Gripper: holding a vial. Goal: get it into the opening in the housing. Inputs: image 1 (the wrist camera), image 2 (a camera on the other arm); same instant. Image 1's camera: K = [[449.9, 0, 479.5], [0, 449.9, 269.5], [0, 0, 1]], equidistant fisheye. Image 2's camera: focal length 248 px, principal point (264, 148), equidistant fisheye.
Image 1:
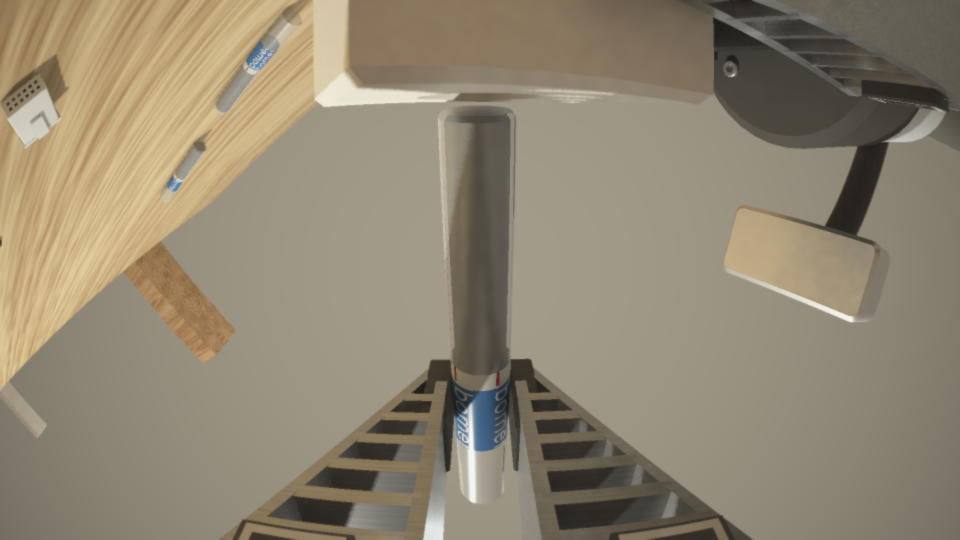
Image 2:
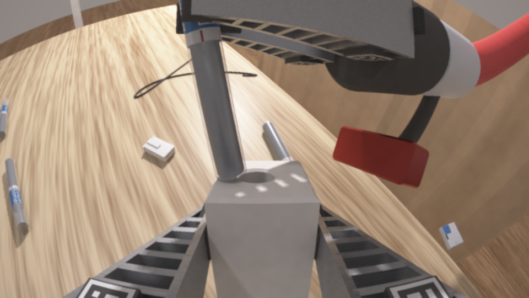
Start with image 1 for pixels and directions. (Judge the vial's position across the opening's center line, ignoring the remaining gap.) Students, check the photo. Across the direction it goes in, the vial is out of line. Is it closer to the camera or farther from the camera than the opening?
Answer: Farther
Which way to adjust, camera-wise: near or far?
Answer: Near.
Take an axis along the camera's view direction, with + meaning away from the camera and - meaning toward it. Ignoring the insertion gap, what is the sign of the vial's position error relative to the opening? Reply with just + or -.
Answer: +
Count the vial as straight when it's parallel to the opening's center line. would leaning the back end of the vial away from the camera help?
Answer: no
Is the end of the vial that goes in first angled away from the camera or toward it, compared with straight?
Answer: toward
